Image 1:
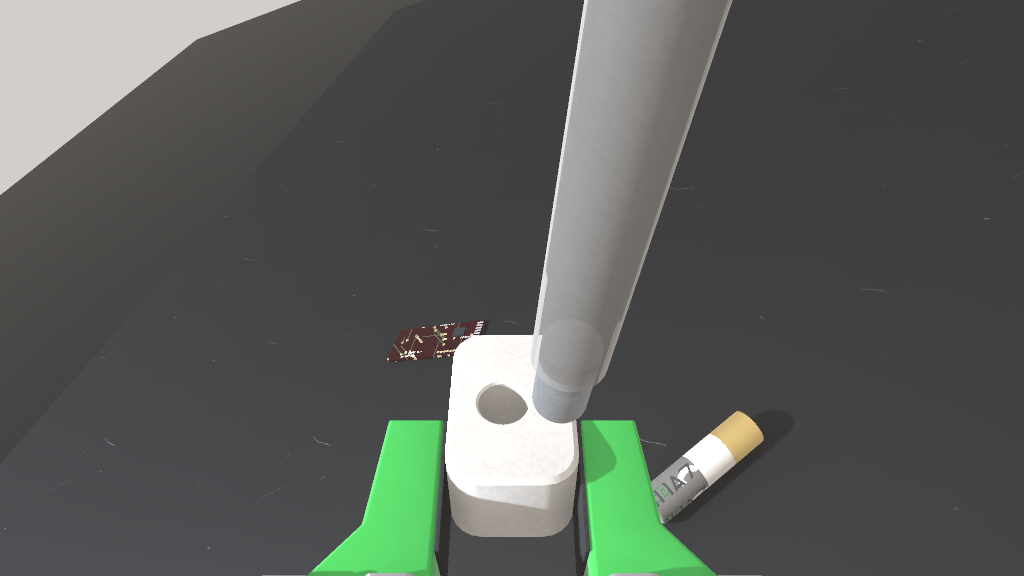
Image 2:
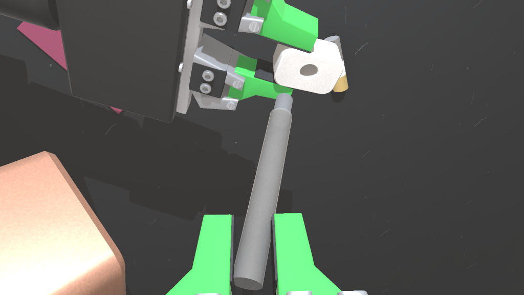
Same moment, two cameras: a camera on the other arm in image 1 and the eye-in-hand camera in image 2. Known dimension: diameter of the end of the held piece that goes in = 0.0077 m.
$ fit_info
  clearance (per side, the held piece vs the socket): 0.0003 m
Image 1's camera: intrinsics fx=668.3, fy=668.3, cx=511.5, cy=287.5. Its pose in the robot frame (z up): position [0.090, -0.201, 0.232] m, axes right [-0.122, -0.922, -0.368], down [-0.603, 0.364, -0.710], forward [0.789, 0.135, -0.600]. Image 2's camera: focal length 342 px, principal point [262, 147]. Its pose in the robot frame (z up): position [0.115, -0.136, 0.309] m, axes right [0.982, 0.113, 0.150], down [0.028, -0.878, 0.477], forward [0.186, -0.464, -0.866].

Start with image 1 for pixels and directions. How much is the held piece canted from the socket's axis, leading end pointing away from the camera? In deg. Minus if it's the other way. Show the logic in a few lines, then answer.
Leading end at [559, 399]
50 mm back along its center line: [629, 109]
If it were straight, that would be at [585, 47]
The difference has a component of 49.1 px closer to the camera
At about 5.02 px/mm, that's 49.1 / 5.02 = 9.8 mm
Its tail end leans asin(9.8 / 50) = 11° that way, so its leading end points farther from the camera
Final answer: 11

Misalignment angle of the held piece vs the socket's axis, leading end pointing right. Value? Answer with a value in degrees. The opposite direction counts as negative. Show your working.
Leading end at [559, 399]
50 mm back along its center line: [629, 109]
If it were straight, that would be at [585, 47]
The difference has a component of 38.1 px right
At about 11.7 px/mm, that's 38.1 / 11.7 = 3.3 mm
Its tail end leans asin(3.3 / 50) = 4° that way, so its leading end points left
Final answer: -4

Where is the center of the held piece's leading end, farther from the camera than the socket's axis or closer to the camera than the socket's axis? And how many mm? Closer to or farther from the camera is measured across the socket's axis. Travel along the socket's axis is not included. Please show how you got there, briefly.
Image 1: leading end at [559, 399], socket at [503, 402]
Image 2: leading end at [284, 99], socket at [308, 72]
Let g be the gap along the axis, d the offset away from image 1's camera, and s the offset to the right in image 1
s ≈ 8.5 mm
In image 1 it looks 0.3 mm out along the axis: 0.63 g + 0.78 d - 0.05 s = 0.3
In image 2 it looks -13.2 mm across the axis (right is positive): 0.84 d - 0.55 s = -13.2
Solving: g = 13.7 mm, d = -10.1 mm
Final answer: 10.1 mm closer
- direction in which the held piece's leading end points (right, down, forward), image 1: [-0.06, 0.60, 0.80]
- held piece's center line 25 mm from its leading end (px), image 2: [276, 138]
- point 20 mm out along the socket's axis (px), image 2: [314, 99]
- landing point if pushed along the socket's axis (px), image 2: [282, 80]
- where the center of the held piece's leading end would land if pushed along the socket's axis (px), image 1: [555, 456]

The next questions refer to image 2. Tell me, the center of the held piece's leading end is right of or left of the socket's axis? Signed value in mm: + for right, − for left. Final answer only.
-13.1

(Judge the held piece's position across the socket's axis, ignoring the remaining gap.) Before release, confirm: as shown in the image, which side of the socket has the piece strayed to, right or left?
Left
